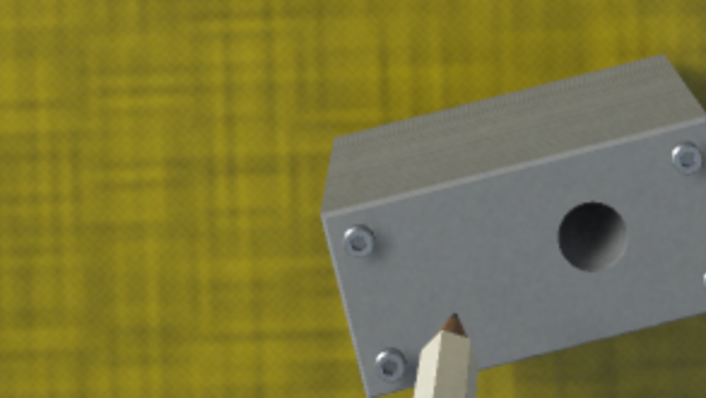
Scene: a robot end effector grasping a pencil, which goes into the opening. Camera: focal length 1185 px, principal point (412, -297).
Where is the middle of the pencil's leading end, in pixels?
(454, 315)
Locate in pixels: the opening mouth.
(592, 237)
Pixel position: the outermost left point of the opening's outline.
(558, 244)
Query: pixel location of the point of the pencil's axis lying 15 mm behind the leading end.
(449, 362)
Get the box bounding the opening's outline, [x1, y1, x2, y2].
[557, 202, 627, 272]
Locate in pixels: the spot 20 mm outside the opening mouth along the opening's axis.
(612, 295)
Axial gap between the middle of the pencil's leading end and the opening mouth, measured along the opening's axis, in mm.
12.4 mm
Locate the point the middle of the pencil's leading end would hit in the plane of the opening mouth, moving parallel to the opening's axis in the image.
(452, 278)
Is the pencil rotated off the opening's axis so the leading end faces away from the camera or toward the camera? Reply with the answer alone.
away
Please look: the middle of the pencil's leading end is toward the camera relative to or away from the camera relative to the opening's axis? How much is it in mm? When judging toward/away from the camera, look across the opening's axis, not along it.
2.2 mm away
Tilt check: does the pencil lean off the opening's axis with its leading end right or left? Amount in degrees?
4° right
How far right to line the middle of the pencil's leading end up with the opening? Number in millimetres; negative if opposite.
25.0
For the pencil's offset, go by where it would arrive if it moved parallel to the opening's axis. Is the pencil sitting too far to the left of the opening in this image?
Yes
